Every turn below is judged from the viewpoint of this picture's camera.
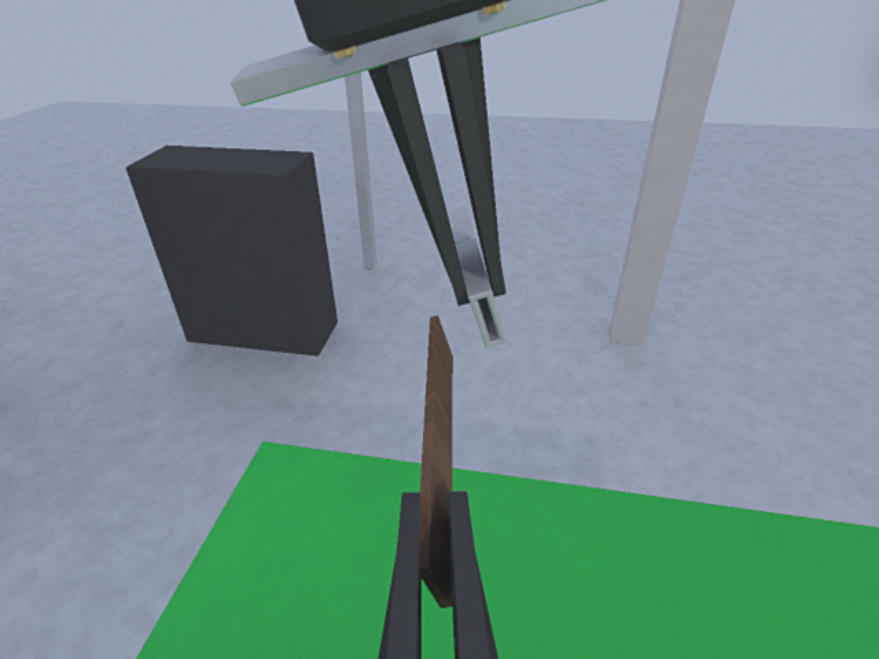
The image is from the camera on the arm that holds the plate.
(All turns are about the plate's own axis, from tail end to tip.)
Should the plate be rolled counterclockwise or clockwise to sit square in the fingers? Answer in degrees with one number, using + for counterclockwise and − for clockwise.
-15
